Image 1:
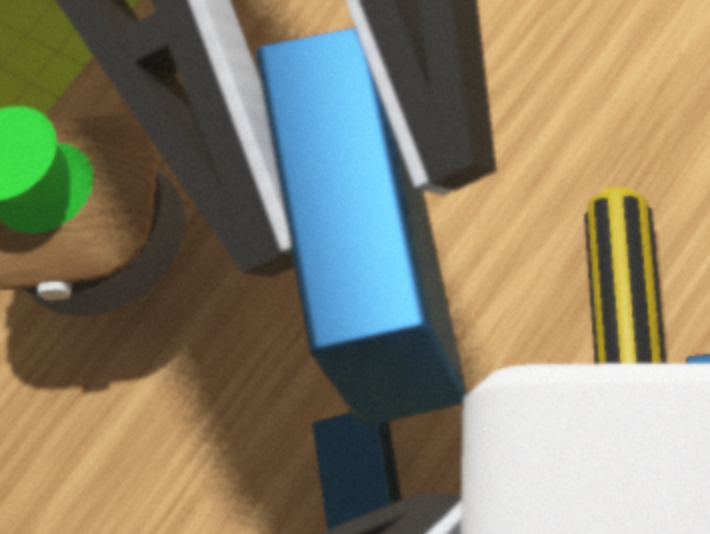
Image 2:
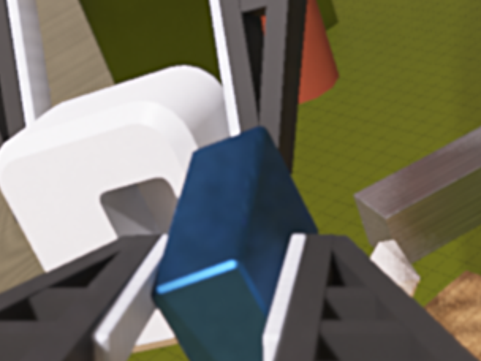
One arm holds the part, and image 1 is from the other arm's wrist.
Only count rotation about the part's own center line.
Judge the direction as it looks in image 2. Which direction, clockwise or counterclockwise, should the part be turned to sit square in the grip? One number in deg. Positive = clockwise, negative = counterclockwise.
22
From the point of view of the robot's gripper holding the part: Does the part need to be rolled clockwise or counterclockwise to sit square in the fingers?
Clockwise
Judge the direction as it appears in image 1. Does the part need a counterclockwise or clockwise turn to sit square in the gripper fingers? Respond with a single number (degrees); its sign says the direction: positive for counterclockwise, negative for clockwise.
22
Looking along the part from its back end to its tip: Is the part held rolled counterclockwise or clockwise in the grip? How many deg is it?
22° counterclockwise
